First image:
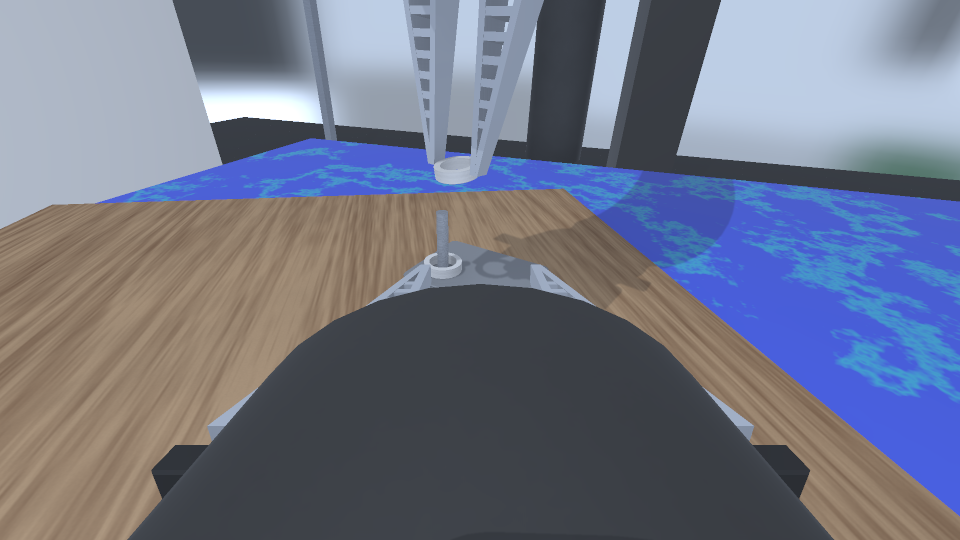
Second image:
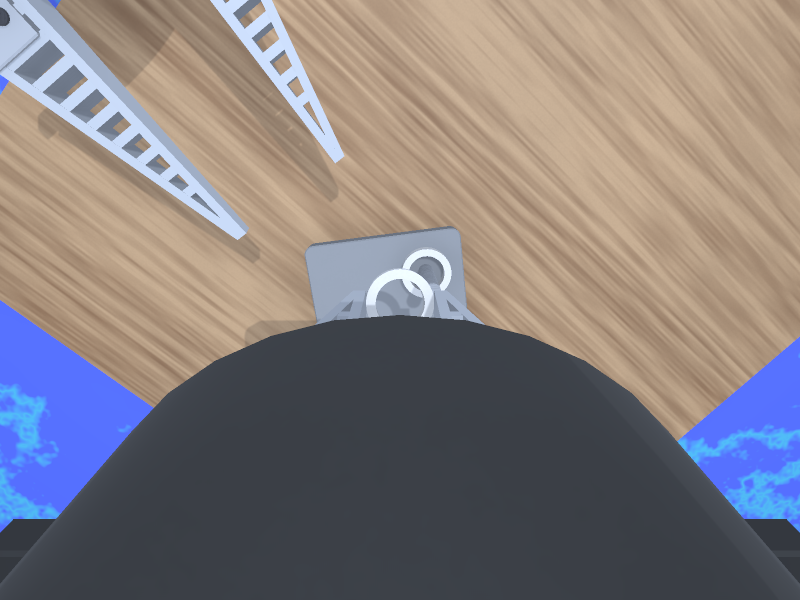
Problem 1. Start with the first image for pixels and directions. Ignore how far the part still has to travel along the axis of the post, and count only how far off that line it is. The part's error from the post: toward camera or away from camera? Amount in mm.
Toward camera, 10.8 mm.
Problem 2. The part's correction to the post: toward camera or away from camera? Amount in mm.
Away from camera, 10.8 mm.
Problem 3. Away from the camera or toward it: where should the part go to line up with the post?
Away from it
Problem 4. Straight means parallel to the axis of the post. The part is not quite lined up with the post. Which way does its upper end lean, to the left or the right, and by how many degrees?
To the left, 8°
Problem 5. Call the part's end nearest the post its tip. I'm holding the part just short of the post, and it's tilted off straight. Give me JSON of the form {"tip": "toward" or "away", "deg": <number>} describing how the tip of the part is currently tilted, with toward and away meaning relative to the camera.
{"tip": "away", "deg": 5}
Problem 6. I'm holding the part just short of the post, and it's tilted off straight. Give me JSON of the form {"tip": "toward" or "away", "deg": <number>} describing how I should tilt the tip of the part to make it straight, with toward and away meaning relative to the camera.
{"tip": "toward", "deg": 5}
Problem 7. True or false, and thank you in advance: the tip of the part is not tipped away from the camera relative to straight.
False
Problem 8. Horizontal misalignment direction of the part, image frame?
right
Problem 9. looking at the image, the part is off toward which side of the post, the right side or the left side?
the right side
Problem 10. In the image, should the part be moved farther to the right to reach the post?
No
